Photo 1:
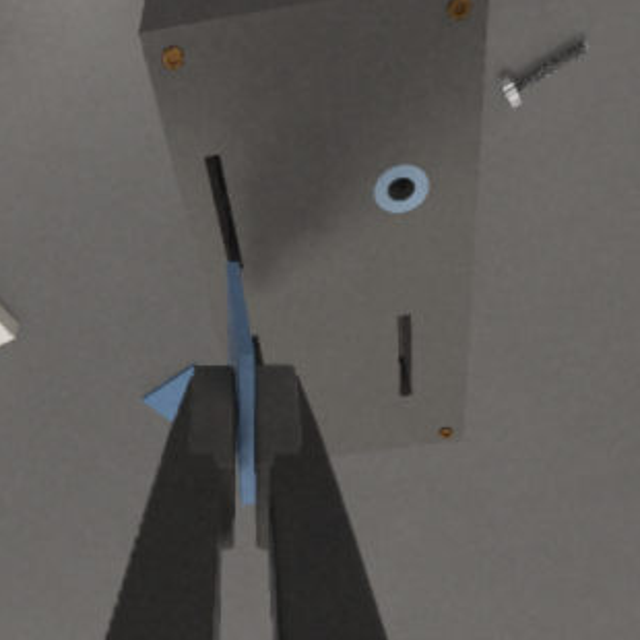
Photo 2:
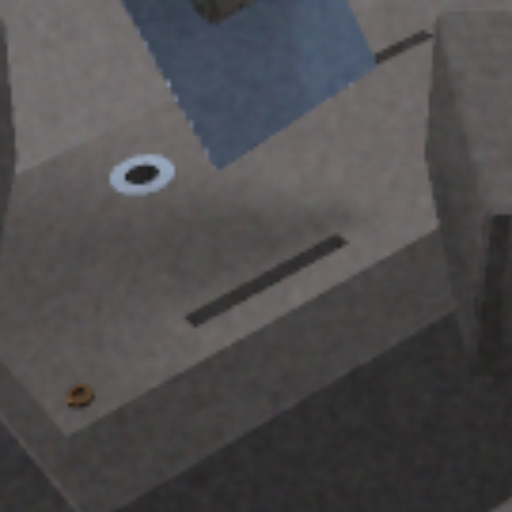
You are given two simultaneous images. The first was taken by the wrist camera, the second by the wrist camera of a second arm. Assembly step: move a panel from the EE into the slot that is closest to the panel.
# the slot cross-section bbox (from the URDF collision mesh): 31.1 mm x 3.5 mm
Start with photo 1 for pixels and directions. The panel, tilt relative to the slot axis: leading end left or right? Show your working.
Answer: Leading end at [233, 328]
30 mm back along its center line: [243, 402]
If it were straight, that would be at [234, 436]
The difference has a component of 8.4 px right
At about 5.45 px/mm, that's 8.4 / 5.45 = 1.5 mm
Its tail end leans asin(1.5 / 30) = 3° that way, so its leading end points left
So: left
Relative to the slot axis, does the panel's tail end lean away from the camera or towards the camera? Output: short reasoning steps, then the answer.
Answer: Leading end at [233, 328]
30 mm back along its center line: [243, 402]
If it were straight, that would be at [234, 436]
The difference has a component of 29.3 px towards the camera
At about 3.62 px/mm, that's 29.3 / 3.62 = 8.1 mm
Its tail end leans asin(8.1 / 30) = 16° that way, so its leading end points away from the camera
So: towards
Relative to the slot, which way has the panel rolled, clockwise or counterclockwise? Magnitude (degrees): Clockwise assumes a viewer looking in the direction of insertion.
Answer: 9° clockwise
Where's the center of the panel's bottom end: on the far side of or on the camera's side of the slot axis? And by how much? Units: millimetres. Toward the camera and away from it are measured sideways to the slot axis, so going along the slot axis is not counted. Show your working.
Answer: Photo 1: leading end at [233, 328], slot at [225, 216]
Photo 2: leading end at [295, 115], slot at [268, 279]
Let g be the gap along the axis, d the offset away from photo 1's camera, and s the offset to the right in photo 1
s ≈ 1.8 mm
In photo 1 it looks 23.3 mm out along the axis: 0.56 g + 0.83 d - 0.01 s = 23.3
In photo 2 it looks 8.1 mm across the axis (right is positive): 0.94 d - 0.34 s = 8.1
Solving: g = 27.9 mm, d = 9.3 mm
So: 9.3 mm to the far side
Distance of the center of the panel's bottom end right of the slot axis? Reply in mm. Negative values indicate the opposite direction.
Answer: 1.8
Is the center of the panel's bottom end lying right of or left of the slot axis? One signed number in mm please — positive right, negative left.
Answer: 1.8
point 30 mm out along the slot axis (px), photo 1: [225, 300]
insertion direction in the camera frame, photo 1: [-0.02, -0.73, 0.68]
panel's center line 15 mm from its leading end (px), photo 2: [259, 44]
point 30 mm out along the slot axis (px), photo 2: [245, 130]
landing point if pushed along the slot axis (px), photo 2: [313, 253]
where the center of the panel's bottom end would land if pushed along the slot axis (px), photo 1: [232, 249]
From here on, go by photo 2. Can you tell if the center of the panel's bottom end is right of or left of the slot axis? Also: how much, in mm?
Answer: 8.0 mm right
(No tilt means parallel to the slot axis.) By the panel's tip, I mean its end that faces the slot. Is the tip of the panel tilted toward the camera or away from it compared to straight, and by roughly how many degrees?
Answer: Away from the camera, 3°
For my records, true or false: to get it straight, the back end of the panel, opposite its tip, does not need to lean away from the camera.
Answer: False
